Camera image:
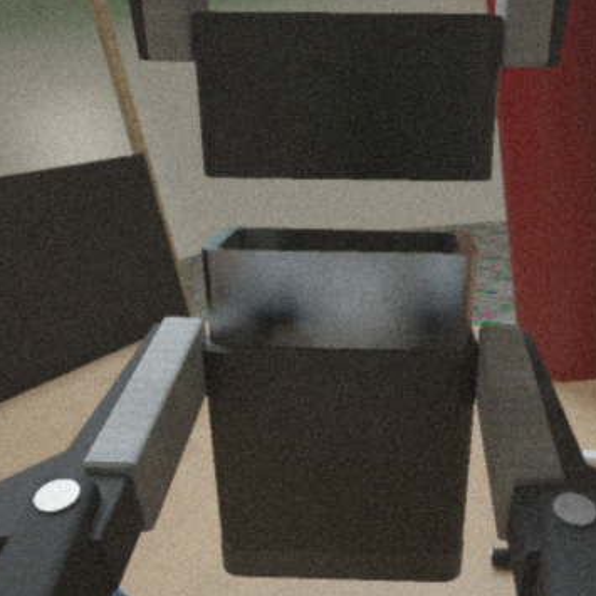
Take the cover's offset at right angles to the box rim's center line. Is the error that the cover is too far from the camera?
Yes
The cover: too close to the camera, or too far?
Too far
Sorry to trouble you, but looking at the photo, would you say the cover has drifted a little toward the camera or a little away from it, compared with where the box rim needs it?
away
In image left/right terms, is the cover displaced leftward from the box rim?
No
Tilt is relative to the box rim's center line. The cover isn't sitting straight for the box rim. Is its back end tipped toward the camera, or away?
Away
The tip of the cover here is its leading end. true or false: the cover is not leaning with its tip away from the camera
true
